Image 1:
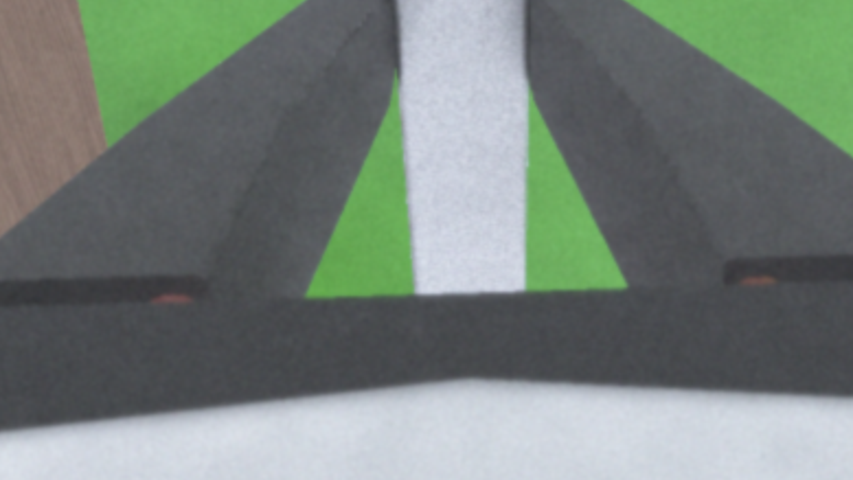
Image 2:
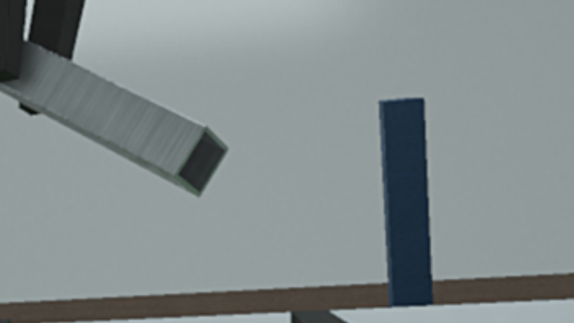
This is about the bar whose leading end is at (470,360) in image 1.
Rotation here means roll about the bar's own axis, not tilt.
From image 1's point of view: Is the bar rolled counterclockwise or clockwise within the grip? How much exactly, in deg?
Counterclockwise, 2 deg

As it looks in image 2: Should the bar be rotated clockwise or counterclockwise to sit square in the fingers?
Counterclockwise

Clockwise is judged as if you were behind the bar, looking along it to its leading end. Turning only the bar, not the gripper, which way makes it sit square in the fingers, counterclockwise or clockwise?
Clockwise
